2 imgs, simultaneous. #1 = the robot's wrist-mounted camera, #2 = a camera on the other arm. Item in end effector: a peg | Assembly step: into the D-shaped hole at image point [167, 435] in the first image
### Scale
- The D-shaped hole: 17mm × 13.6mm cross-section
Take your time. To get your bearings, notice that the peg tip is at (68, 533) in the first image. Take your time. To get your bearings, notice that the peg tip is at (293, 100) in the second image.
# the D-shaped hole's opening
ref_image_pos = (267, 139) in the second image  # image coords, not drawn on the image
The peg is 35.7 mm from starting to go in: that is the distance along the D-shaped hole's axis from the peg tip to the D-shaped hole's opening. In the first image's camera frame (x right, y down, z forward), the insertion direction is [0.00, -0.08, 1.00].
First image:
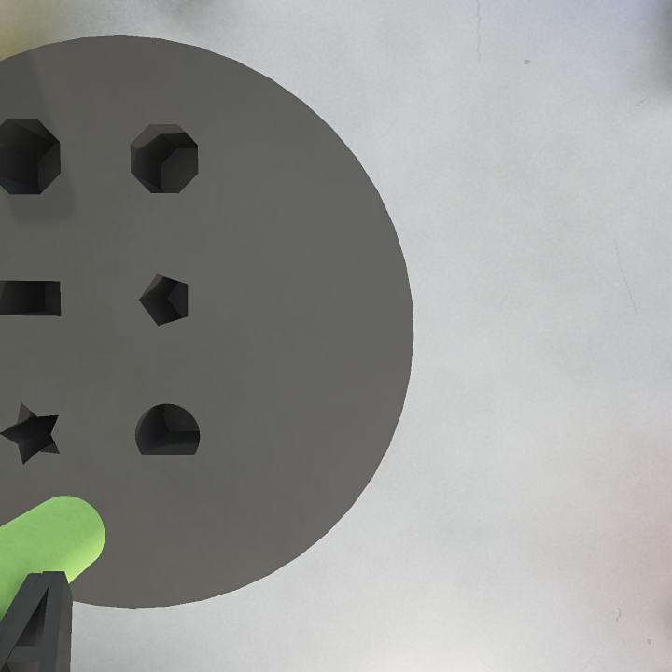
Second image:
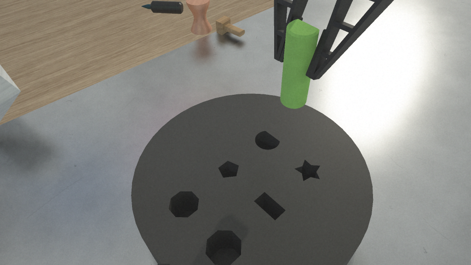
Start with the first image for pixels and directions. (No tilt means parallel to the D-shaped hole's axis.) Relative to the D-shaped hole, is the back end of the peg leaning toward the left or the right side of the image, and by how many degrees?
Toward the left side, 2 degrees
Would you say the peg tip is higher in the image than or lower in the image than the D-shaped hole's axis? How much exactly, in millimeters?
10.3 mm lower
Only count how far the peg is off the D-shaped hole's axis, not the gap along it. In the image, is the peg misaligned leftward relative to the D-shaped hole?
Yes
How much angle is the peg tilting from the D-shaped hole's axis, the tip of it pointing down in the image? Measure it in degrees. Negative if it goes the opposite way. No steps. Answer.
3
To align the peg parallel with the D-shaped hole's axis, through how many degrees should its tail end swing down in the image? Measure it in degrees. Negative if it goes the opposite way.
3
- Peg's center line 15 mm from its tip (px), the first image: (24, 565)
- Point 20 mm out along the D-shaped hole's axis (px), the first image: (141, 458)
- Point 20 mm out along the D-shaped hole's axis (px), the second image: (268, 119)
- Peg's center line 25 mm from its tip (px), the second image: (297, 67)
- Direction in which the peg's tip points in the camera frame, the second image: [0.05, 0.61, 0.79]
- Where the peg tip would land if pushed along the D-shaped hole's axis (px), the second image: (287, 139)
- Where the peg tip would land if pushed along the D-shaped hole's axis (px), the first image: (133, 474)
